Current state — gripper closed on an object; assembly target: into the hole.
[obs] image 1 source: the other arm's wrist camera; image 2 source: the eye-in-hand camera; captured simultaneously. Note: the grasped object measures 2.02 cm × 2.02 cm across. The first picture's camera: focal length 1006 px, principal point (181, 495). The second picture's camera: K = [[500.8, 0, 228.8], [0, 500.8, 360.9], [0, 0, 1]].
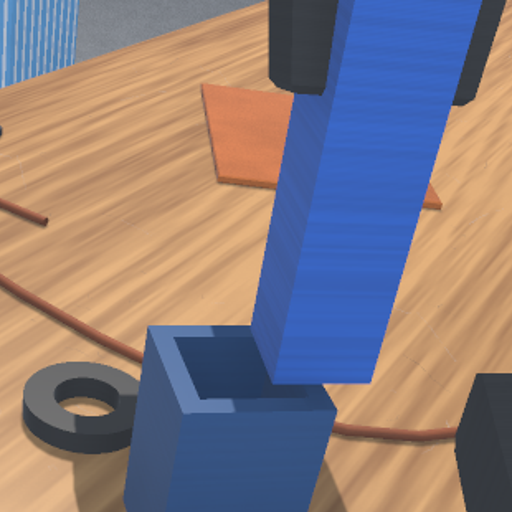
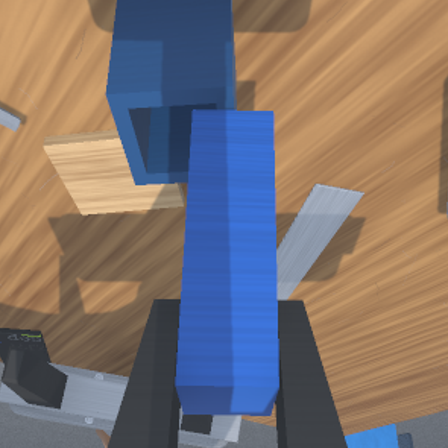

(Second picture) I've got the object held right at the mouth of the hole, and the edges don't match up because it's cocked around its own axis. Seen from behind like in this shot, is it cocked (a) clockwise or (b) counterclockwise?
a
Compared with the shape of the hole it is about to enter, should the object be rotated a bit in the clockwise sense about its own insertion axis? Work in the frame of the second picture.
No
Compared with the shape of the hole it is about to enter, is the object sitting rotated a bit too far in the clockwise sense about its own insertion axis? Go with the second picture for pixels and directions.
Yes
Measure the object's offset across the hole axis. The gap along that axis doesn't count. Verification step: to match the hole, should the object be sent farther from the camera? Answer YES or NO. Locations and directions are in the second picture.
YES
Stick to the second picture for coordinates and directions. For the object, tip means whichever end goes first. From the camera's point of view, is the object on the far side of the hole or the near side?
The near side
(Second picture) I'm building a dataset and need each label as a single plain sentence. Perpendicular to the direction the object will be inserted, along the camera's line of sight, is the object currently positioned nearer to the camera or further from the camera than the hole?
It is positioned nearer to the camera.
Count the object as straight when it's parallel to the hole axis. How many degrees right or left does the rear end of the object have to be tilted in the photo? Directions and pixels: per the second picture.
2° right.
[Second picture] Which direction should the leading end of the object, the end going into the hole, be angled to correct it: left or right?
left
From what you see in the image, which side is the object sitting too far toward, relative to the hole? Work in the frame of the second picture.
The right
